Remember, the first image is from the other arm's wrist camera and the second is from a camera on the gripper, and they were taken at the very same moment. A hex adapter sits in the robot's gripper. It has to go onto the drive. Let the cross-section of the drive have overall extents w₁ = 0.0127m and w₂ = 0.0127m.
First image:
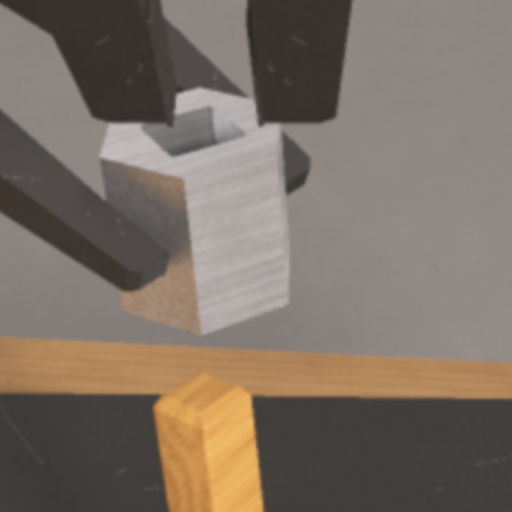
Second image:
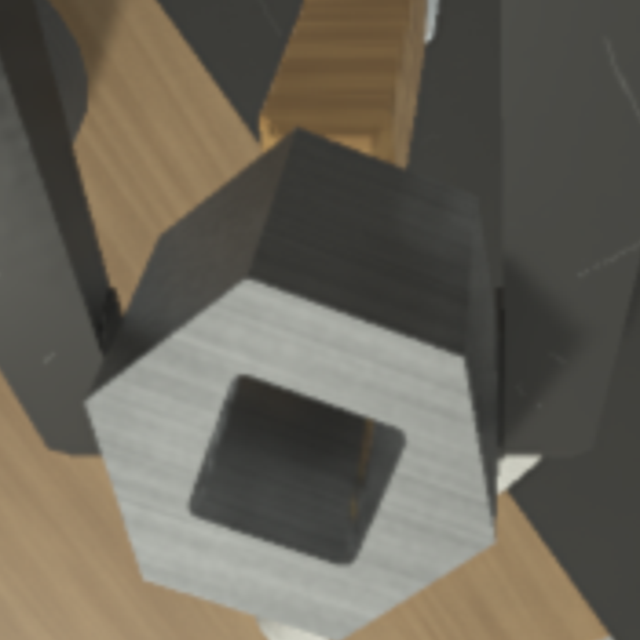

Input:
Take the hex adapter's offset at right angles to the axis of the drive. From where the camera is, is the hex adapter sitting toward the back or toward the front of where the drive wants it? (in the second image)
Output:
back
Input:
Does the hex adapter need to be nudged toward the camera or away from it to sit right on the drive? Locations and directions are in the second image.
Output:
Toward it
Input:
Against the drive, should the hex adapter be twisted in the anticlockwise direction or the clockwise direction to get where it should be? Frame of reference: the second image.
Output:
anticlockwise
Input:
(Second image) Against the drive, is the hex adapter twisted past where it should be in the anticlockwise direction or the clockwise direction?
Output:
clockwise
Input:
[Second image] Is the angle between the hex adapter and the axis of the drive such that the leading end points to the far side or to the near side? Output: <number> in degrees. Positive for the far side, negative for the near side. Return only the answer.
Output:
-2
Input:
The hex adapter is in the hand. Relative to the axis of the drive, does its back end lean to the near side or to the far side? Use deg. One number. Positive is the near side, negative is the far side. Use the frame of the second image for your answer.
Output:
-2
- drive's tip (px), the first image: (200, 391)
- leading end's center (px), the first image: (208, 282)
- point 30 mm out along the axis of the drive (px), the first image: (181, 243)
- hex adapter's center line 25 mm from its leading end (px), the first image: (194, 151)
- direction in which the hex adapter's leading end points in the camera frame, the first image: [0.02, 0.85, 0.53]
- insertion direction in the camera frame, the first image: [0.04, 0.87, 0.50]
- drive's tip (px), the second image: (327, 180)
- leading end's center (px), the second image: (335, 298)
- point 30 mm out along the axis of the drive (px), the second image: (293, 310)
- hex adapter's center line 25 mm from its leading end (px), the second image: (301, 447)
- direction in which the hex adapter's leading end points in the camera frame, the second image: [0.01, -0.59, 0.81]
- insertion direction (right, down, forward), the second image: [0.00, -0.56, 0.83]
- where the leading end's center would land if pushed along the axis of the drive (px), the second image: (355, 206)
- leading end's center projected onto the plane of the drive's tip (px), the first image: (221, 388)
